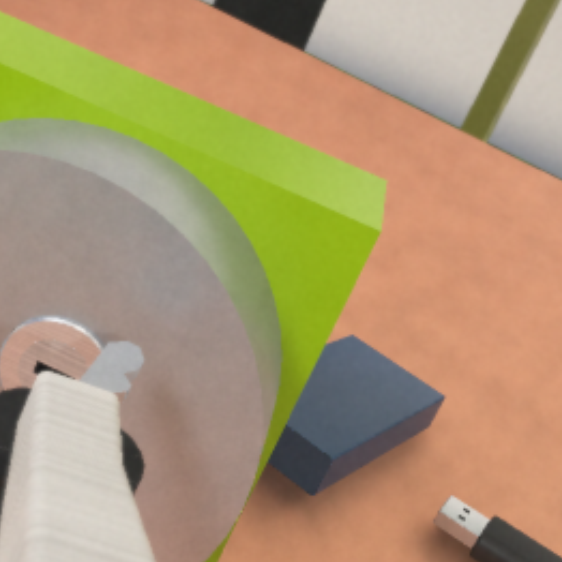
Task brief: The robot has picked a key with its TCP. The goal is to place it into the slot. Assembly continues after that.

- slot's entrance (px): [53, 375]
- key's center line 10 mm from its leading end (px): [112, 376]
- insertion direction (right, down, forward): [0.23, -0.28, 0.93]
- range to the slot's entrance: 18.6 cm
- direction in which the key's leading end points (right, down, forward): [0.28, -0.30, 0.91]
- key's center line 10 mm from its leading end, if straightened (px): [115, 375]
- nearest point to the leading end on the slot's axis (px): [41, 391]
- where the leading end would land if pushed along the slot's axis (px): [141, 334]
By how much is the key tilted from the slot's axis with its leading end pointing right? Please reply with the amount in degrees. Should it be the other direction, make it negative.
2.7
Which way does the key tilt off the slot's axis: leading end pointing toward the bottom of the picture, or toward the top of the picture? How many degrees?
up, 1.2°
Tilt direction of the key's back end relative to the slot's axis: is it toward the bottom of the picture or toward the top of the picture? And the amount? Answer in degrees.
down, 1.2°
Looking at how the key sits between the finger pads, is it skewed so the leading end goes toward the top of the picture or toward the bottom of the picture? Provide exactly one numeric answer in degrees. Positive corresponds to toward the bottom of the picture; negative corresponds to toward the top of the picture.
-2.1
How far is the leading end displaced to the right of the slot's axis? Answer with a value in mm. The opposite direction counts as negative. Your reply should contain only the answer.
15.2
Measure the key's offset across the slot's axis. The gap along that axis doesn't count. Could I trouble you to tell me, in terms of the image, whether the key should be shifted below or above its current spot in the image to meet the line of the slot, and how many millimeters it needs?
Below, 8.9 mm
